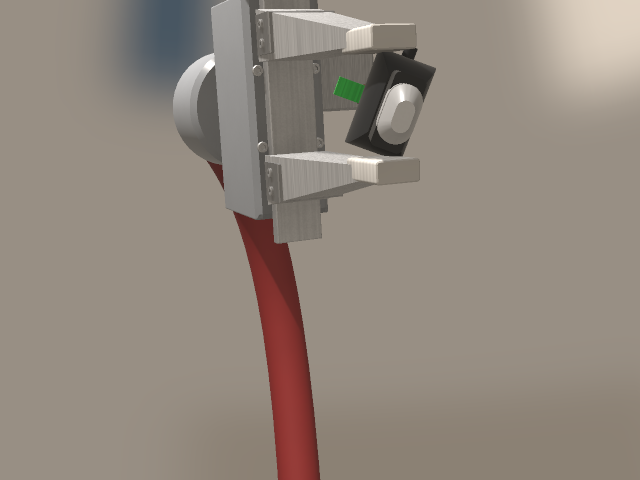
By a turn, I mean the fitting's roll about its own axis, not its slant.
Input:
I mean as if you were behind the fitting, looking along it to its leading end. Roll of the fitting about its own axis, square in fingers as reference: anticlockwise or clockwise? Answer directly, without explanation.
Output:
Anticlockwise
